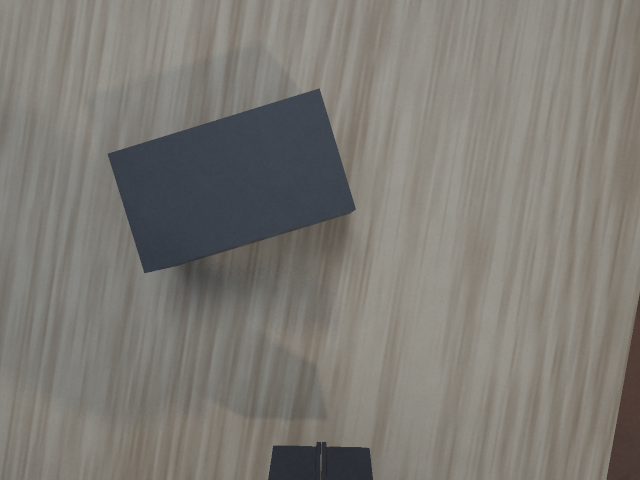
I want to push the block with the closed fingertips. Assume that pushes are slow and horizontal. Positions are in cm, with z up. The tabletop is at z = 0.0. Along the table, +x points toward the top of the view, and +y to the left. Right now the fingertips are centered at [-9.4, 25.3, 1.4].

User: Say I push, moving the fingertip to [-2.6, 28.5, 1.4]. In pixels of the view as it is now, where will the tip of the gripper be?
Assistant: [192, 188]

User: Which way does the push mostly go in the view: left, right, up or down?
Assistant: up

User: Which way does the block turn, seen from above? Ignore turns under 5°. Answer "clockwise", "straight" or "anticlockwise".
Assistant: clockwise
